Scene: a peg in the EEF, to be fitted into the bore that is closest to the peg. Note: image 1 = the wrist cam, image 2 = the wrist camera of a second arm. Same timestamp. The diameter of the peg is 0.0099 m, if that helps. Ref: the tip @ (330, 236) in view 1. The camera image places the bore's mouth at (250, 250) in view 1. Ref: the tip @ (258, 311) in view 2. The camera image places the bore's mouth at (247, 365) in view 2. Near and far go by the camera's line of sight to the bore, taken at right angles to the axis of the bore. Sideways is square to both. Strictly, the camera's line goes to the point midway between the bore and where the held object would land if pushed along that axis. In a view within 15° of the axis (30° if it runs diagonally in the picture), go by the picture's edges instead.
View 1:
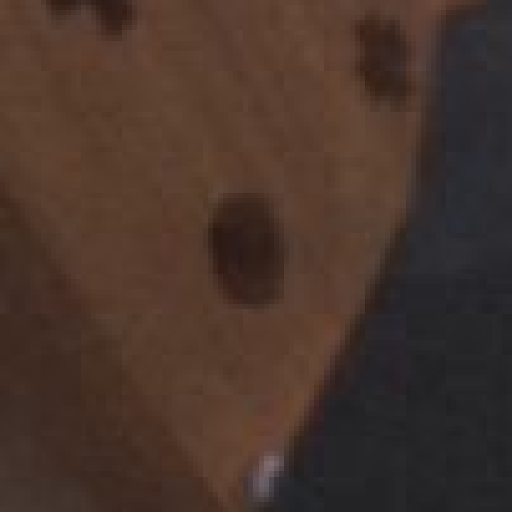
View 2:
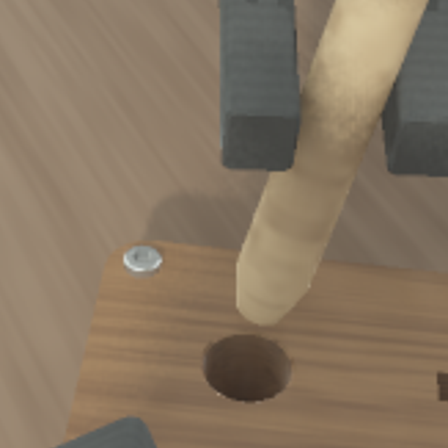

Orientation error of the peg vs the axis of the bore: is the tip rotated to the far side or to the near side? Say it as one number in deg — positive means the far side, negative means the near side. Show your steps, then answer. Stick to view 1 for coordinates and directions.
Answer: If it were straight, the peg would be seen about 55° from end-on
It's seen about 38° from end-on
Its rear end leans 55 - 38 = 17° to the near side, so its tip points to the far side
Answer: 17
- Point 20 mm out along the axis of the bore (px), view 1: (417, 227)
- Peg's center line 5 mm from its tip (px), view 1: (361, 228)
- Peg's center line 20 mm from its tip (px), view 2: (308, 184)
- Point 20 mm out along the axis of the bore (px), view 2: (259, 260)
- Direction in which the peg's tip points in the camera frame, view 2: [-0.31, 0.82, 0.48]
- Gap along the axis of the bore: 10.5 mm
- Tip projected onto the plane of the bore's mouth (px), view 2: (252, 363)
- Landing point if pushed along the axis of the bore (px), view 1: (245, 247)
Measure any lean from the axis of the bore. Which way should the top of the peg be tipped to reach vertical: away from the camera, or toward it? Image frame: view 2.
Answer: toward
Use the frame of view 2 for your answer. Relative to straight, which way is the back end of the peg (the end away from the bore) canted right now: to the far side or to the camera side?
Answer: Far side
